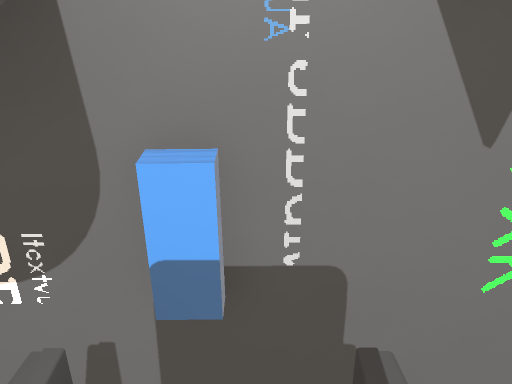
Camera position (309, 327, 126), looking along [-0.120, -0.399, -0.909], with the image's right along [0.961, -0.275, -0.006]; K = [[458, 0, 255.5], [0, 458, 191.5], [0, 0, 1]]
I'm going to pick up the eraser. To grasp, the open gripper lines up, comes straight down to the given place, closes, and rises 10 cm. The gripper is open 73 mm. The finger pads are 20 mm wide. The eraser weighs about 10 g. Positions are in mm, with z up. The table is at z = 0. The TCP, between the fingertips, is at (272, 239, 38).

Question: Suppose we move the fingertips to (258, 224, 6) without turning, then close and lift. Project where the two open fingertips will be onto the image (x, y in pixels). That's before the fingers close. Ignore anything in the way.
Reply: (91, 346) and (305, 345)

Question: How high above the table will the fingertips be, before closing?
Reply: 6 mm

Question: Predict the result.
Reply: The fingers miss it, and close on air.
